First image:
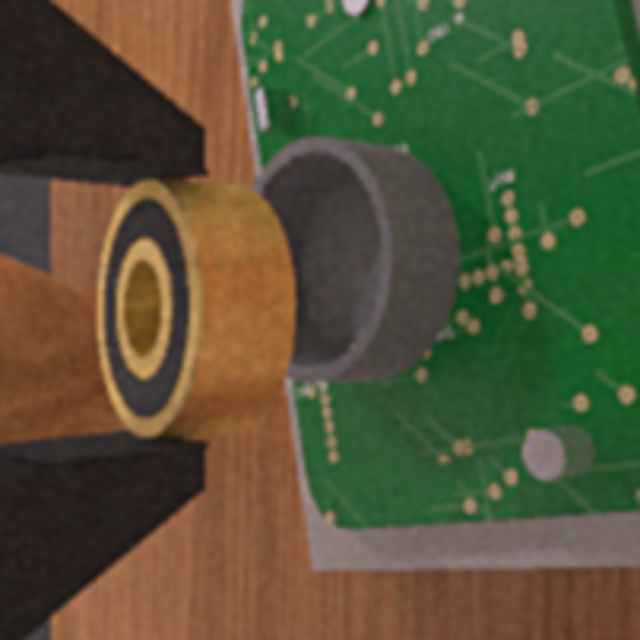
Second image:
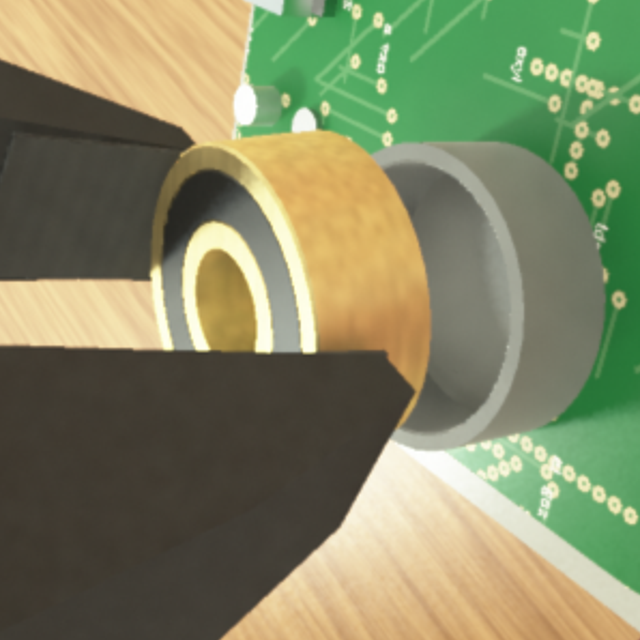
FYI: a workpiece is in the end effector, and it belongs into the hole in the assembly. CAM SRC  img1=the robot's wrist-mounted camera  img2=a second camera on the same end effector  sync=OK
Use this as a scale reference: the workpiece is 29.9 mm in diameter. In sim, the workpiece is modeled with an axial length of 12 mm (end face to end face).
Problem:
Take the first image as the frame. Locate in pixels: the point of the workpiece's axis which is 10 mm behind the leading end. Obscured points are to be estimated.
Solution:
[154, 308]
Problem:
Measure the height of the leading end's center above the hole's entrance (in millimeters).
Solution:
19
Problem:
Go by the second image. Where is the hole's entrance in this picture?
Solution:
[410, 298]
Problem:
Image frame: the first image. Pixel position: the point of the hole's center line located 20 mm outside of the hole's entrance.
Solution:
[184, 255]
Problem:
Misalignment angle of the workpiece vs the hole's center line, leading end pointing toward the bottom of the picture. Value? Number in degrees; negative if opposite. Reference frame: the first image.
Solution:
0
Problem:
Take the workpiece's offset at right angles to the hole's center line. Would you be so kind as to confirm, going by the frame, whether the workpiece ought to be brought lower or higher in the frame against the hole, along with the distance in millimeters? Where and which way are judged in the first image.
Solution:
Higher, 7 mm
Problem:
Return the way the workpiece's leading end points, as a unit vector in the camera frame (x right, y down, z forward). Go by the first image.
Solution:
[0.87, 0.01, 0.50]
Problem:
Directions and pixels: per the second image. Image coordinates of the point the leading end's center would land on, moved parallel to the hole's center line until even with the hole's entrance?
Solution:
[474, 273]
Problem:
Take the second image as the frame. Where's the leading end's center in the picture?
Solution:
[331, 289]
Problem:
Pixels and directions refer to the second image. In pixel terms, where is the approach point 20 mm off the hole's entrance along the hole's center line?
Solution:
[261, 317]
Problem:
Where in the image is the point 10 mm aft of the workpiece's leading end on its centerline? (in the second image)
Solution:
[239, 307]
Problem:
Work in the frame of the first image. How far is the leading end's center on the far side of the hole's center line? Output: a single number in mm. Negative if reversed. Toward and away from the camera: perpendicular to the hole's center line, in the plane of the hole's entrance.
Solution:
-9
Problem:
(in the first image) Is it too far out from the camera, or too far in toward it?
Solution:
Too far in toward the camera, 9 mm.
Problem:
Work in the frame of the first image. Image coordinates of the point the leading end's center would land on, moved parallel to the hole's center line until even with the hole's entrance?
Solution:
[345, 309]
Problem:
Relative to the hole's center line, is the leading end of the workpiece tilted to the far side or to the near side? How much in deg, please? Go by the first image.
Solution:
6 deg to the near side
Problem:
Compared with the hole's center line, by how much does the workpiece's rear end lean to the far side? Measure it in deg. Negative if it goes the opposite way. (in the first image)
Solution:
6
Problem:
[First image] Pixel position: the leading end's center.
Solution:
[229, 309]
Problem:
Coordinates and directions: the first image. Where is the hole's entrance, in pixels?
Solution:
[305, 260]
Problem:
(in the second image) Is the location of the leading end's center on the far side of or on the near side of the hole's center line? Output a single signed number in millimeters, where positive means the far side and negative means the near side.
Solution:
-11
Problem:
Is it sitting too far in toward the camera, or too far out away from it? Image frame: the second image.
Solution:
Too far in toward the camera
